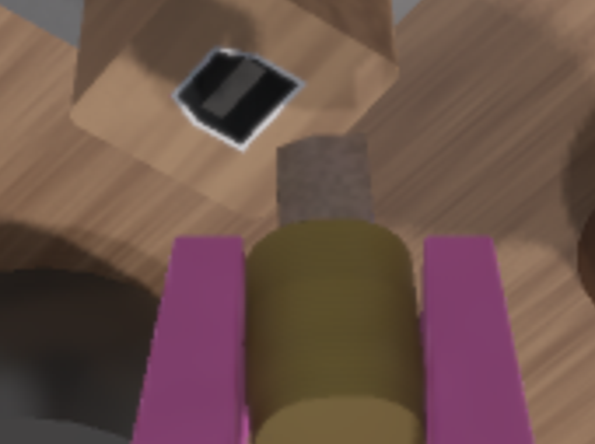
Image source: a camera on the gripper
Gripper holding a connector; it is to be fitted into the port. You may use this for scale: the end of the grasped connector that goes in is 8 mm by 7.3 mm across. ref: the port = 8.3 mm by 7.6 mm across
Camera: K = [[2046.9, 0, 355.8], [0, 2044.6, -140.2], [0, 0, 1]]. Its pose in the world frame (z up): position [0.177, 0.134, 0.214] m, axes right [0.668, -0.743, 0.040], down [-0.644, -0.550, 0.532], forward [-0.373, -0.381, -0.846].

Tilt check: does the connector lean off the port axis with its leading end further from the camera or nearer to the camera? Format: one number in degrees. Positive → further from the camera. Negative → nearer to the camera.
-1

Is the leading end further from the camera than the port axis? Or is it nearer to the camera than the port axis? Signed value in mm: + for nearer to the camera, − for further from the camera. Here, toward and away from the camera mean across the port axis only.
-1.8

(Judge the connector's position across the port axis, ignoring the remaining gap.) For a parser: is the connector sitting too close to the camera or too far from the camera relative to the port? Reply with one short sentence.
It is too far from the camera.

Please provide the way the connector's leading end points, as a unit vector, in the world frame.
[0.00, 0.03, -1.00]

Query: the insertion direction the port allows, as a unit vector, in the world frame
[0.00, 0.00, -1.00]

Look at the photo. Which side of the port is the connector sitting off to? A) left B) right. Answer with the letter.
B

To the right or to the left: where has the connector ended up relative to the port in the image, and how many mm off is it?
To the right, 7.1 mm

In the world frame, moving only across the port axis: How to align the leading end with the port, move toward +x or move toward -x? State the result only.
-x

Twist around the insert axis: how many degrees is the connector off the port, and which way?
37°, counterclockwise

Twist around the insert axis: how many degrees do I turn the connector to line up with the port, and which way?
37°, clockwise

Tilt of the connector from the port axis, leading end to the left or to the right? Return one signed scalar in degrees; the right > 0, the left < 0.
-1
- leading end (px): (320, 170)
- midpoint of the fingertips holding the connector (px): (333, 325)
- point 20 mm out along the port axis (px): (231, 258)
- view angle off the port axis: 39 degrees
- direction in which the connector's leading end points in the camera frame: [-0.06, -0.54, 0.84]
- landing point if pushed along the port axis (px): (318, 109)
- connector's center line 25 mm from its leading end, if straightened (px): (329, 400)
